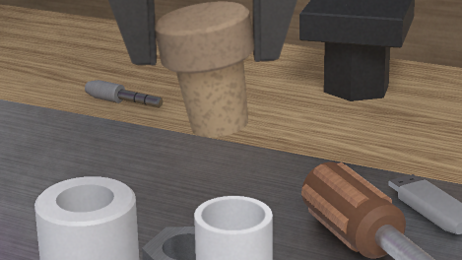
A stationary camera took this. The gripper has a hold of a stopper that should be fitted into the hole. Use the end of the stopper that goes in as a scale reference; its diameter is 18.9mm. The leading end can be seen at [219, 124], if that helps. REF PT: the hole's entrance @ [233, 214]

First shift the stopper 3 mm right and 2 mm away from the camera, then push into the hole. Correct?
No. Tilt the stopper's rear end 8° right, pivoting on its leading end. Then make that move, and push it straight in.
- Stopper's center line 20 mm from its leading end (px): [208, 59]
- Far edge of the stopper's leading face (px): [219, 113]
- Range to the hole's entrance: 28.1 cm
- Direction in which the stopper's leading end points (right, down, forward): [0.18, 0.93, 0.32]
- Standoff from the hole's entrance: 30 mm
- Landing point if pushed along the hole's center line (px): [222, 217]
